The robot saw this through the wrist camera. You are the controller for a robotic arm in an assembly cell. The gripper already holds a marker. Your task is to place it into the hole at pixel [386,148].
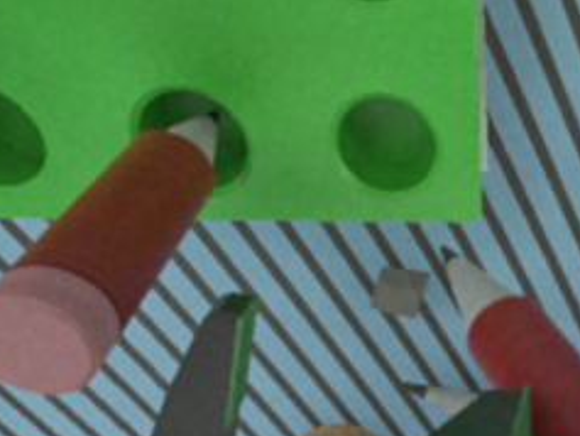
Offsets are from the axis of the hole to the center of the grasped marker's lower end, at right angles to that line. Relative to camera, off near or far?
Far
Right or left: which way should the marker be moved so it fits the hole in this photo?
left
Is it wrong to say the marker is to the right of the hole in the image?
No
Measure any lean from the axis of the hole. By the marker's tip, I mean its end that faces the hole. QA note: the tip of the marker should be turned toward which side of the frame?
Right
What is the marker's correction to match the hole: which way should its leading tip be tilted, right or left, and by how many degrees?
Right, 22 degrees
